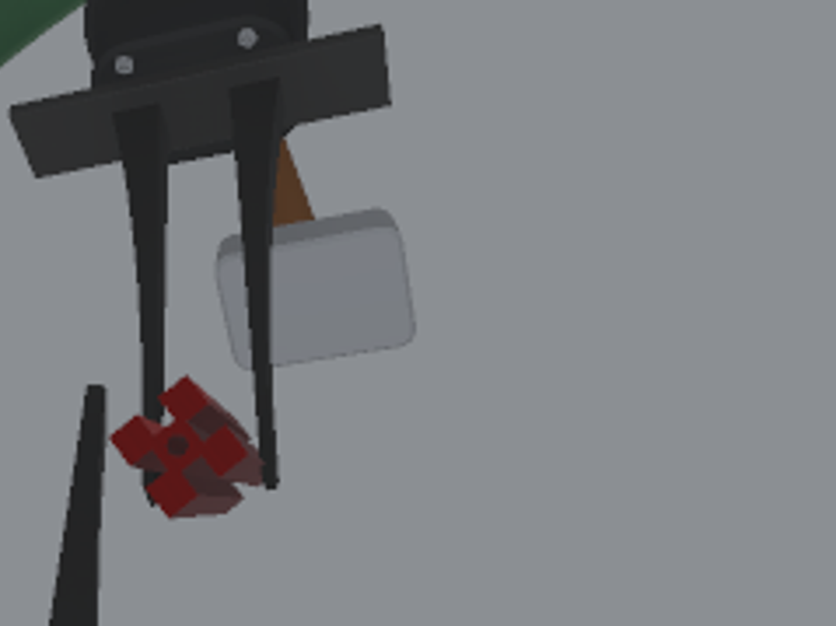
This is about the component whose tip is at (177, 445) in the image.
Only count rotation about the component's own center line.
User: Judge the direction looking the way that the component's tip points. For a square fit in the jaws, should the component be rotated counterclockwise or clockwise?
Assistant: Counterclockwise
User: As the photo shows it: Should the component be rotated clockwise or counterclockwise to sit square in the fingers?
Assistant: Clockwise
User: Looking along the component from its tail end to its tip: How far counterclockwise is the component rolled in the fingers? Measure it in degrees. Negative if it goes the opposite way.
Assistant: -30
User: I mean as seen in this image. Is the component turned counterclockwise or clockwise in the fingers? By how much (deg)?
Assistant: 30 degrees counterclockwise
